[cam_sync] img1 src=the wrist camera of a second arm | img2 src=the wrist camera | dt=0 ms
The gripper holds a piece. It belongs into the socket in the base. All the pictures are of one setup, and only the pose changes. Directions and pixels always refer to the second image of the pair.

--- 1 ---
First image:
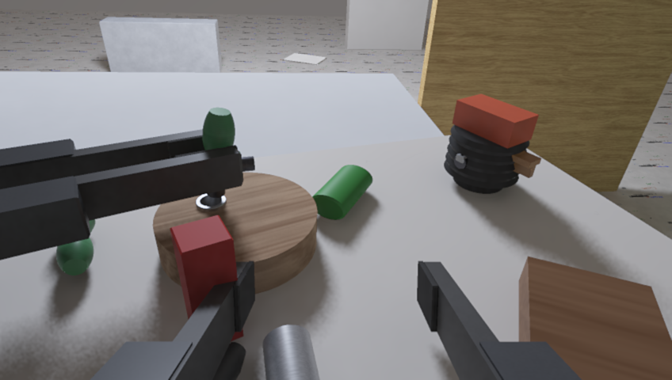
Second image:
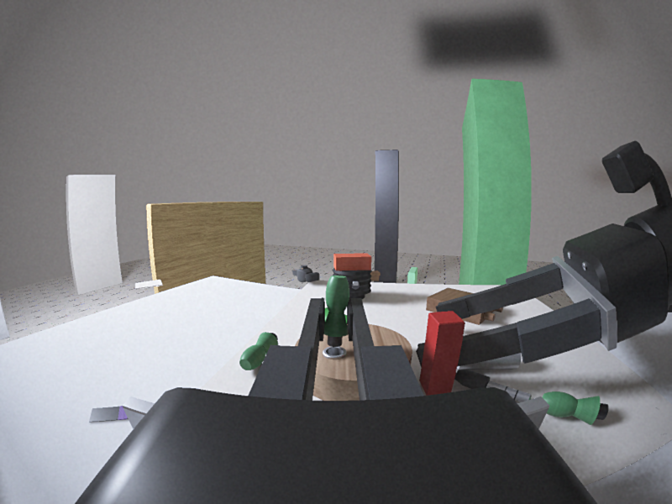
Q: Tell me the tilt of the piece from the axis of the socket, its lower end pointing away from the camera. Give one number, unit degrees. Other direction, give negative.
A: -8

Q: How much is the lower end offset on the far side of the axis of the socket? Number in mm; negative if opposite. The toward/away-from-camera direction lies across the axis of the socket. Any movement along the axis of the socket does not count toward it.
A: 2.7
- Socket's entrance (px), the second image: (334, 351)
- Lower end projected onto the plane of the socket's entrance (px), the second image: (334, 349)

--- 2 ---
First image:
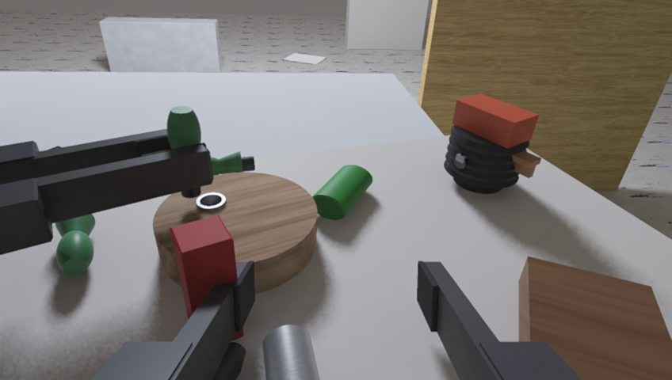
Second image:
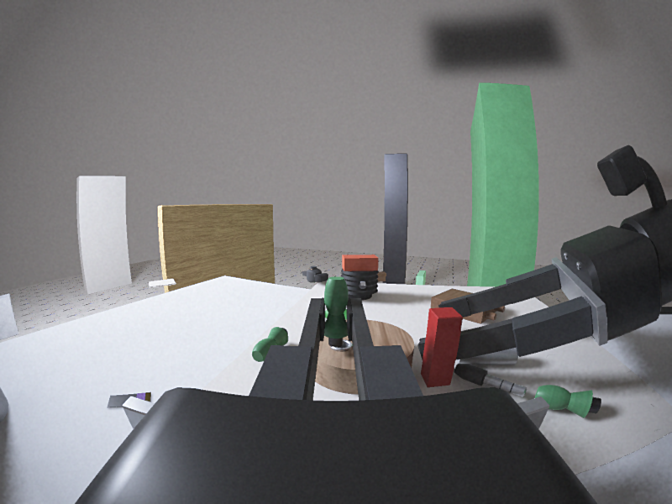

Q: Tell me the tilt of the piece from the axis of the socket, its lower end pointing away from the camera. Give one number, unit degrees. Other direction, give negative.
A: -2

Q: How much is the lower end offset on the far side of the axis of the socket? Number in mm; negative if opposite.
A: -8.1
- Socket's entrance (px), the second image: (341, 344)
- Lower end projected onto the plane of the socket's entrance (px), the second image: (335, 349)

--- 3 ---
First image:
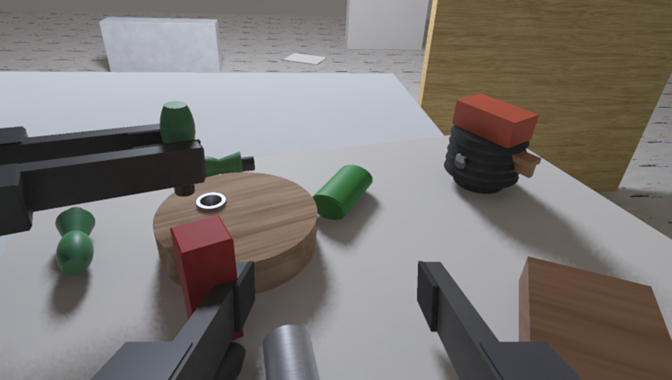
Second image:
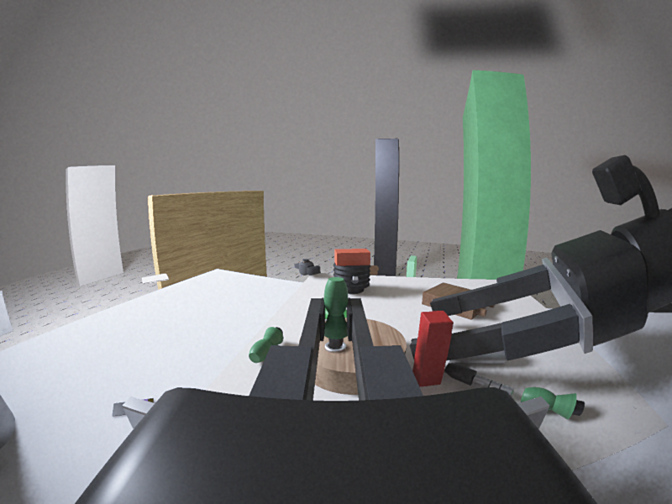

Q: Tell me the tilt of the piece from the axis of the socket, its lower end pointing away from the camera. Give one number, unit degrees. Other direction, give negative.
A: -3

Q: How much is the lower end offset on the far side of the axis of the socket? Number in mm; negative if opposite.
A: -11.4
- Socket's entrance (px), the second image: (335, 345)
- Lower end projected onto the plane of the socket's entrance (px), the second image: (335, 354)

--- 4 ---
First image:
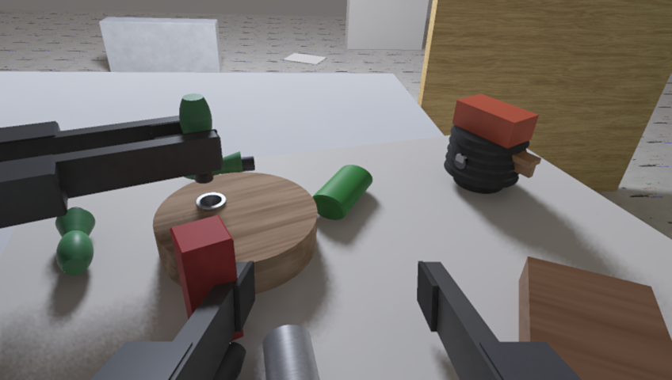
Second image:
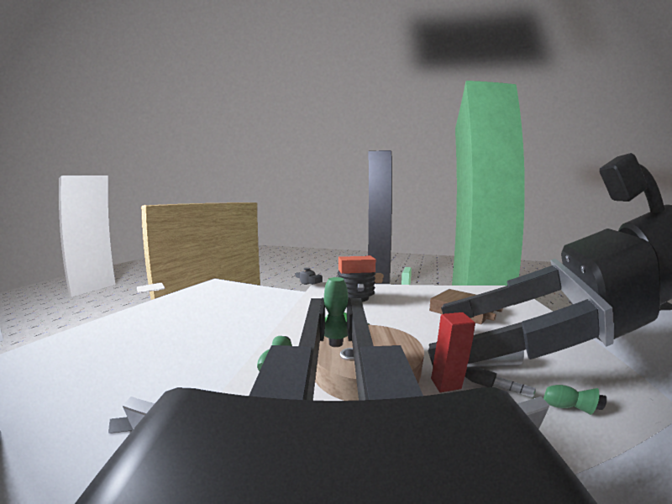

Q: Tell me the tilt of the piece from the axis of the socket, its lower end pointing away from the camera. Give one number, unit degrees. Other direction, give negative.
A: 0

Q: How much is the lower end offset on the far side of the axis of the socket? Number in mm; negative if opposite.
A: -0.5
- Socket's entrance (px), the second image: (351, 352)
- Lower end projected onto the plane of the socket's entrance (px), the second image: (336, 353)

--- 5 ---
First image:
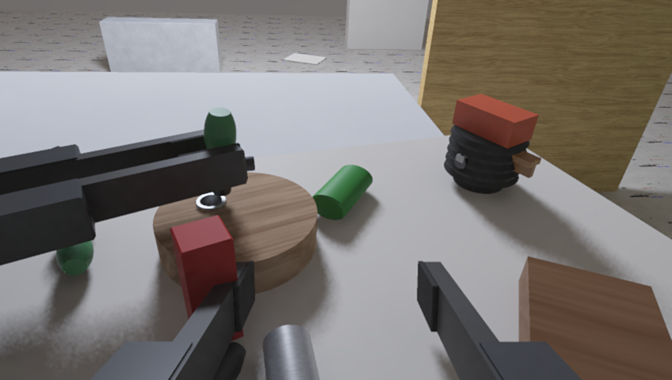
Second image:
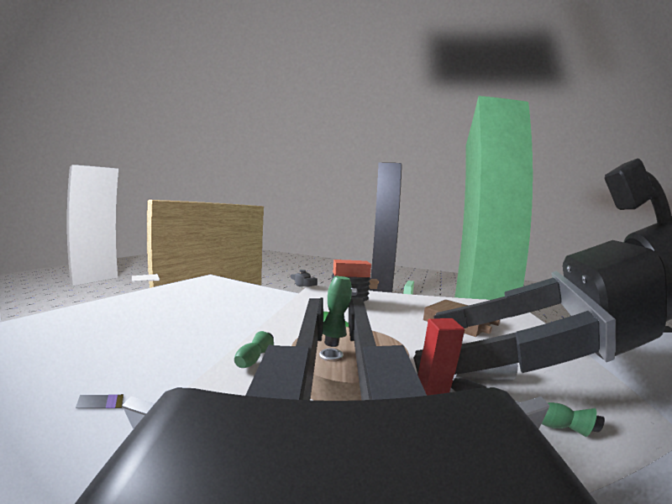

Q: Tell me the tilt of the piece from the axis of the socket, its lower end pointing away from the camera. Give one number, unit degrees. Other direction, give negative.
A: -3

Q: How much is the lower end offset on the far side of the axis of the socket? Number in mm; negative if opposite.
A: 5.8
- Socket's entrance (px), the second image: (331, 353)
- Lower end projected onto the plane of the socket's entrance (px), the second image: (331, 348)
